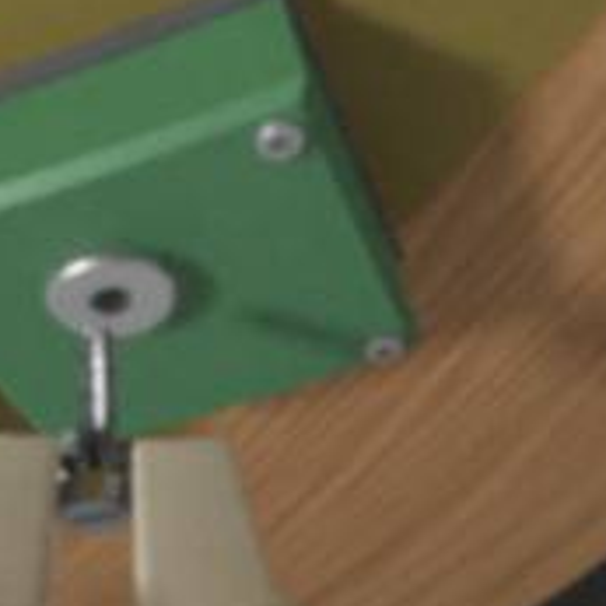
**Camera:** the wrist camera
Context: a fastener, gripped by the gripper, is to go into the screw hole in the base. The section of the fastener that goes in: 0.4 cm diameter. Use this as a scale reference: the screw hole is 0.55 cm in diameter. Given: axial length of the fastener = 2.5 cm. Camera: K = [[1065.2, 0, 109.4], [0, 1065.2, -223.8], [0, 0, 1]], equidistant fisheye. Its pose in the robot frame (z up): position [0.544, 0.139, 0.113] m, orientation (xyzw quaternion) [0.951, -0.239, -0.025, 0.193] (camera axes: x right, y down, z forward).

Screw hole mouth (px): [111, 301]
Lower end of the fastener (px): [98, 338]
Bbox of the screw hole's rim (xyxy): [89, 287, 134, 314]
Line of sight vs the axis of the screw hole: 51°
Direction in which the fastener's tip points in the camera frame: [0.01, -0.34, 0.94]
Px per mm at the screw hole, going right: 8.1
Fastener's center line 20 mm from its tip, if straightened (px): [105, 482]
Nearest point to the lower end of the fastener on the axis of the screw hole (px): [115, 354]
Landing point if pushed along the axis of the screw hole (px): [96, 285]
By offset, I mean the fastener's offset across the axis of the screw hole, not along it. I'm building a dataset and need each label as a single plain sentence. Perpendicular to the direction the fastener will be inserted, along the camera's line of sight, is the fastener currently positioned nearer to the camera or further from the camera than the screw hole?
It is positioned nearer to the camera.
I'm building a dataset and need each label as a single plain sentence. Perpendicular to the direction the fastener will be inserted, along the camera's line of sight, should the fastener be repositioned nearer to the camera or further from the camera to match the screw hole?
It should be repositioned further from the camera.
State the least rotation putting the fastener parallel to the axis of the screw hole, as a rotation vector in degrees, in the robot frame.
[4, 1, 0]
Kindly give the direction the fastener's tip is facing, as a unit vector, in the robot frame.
[0.02, -0.06, -1.00]
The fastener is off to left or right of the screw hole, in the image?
Left
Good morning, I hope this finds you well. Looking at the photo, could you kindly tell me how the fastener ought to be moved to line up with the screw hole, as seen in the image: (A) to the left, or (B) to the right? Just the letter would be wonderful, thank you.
B
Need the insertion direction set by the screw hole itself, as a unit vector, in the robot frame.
[0.00, 0.00, -1.00]
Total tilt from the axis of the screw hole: 4°
